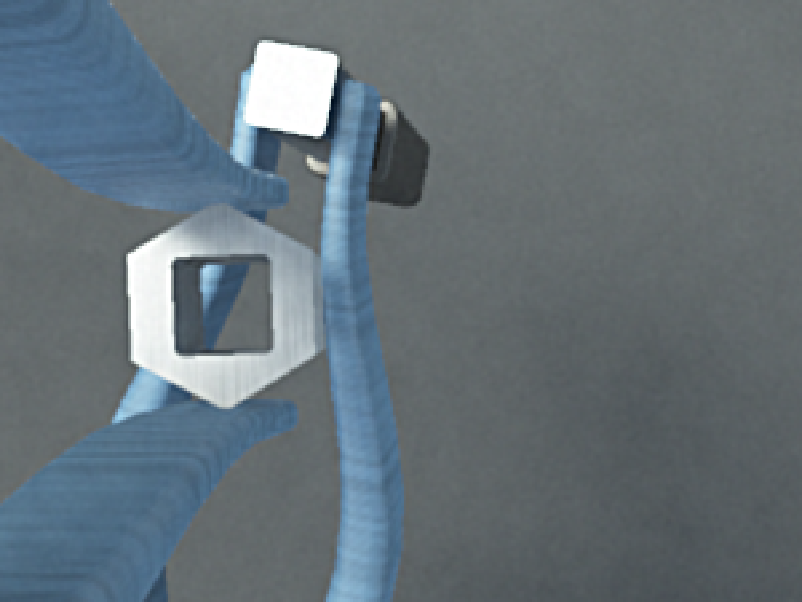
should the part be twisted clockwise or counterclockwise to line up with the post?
clockwise
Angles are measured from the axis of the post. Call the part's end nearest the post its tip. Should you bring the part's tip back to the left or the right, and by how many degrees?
The right, 9°
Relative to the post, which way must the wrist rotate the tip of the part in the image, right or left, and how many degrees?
Right, 9 degrees
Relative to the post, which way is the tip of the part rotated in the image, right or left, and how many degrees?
Left, 9 degrees
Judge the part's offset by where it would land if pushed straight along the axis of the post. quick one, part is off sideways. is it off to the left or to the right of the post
to the left
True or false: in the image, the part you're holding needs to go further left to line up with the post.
False
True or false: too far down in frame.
True
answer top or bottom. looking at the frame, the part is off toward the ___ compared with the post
bottom
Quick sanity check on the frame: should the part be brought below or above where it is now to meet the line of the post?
Above
